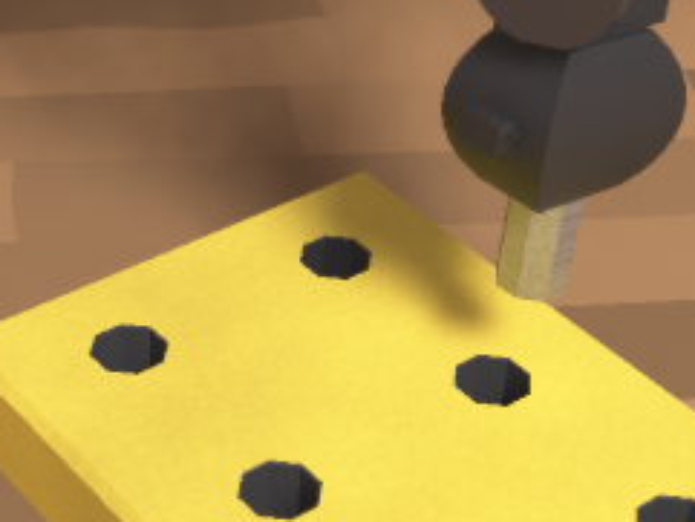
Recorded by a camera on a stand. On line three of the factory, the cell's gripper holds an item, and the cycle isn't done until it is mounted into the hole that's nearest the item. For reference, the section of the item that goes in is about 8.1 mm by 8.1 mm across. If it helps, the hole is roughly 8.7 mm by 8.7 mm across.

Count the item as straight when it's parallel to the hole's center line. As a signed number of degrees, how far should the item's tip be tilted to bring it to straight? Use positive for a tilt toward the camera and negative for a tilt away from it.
-7°
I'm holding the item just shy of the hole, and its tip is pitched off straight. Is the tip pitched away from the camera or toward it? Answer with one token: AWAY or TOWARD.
TOWARD
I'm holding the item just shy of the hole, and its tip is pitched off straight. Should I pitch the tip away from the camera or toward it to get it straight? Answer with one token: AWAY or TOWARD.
AWAY
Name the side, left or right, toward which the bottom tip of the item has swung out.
left
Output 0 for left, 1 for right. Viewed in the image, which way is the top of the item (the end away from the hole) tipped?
1
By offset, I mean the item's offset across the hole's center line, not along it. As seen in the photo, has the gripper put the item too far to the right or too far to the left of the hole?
It has put it too far to the right.
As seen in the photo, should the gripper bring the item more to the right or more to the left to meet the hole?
It should bring it more to the left.
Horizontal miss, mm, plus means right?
2.7 mm
